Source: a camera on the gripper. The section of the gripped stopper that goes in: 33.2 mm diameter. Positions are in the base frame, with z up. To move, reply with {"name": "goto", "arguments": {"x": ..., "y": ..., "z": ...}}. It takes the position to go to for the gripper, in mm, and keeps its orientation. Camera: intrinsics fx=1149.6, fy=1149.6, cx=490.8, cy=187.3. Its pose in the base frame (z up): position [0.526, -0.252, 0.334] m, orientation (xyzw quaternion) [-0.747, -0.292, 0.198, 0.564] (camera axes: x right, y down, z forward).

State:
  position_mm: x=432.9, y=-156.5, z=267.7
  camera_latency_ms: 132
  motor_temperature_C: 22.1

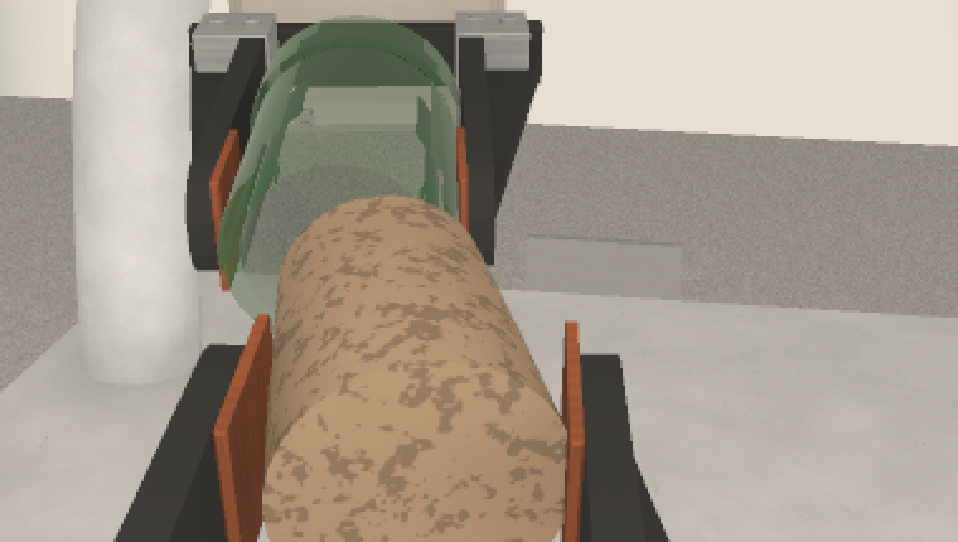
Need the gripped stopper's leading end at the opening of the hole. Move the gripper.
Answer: {"name": "goto", "arguments": {"x": 406.8, "y": -141.7, "z": 262.4}}
